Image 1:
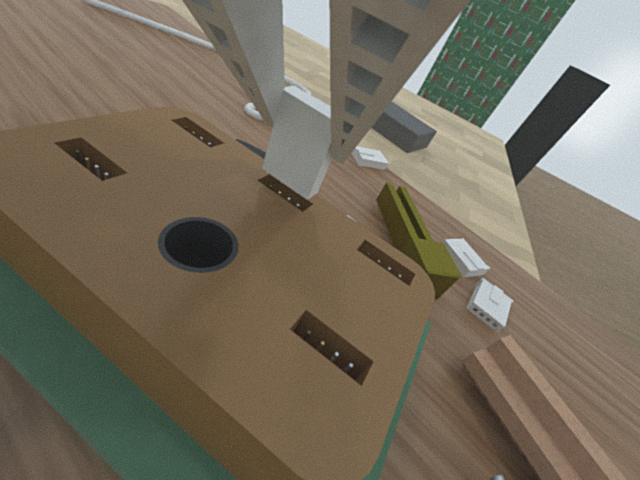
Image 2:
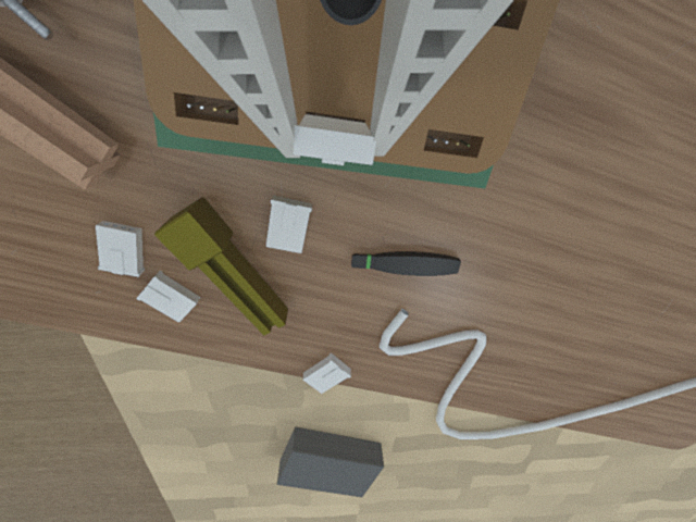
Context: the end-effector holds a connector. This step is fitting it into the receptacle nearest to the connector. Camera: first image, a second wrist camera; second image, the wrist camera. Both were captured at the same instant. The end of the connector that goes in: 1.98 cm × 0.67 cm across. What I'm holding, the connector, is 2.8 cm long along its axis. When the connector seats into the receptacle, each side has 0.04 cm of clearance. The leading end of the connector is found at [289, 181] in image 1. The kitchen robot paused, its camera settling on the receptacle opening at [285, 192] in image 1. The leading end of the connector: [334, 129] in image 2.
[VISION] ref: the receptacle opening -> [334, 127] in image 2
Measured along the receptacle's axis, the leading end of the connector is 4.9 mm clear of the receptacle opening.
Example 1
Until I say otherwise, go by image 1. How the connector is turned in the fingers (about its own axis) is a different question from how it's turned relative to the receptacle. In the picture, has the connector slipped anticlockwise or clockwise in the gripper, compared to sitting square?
clockwise
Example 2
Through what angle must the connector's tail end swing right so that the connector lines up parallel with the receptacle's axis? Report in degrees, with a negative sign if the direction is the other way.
0
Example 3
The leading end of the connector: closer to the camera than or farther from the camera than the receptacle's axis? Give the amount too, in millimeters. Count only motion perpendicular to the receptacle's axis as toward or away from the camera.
Closer, 0.1 mm
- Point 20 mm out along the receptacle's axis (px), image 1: [302, 142]
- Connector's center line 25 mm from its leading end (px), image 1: [313, 113]
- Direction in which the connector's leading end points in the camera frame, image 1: [-0.34, 0.69, 0.64]
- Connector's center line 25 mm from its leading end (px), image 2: [334, 143]
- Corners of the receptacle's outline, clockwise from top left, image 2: [305, 111], [365, 119], [362, 142], [304, 134]
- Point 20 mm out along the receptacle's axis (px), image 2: [335, 137]
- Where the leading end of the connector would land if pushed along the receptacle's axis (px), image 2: [334, 127]
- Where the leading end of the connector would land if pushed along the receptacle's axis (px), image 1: [285, 192]
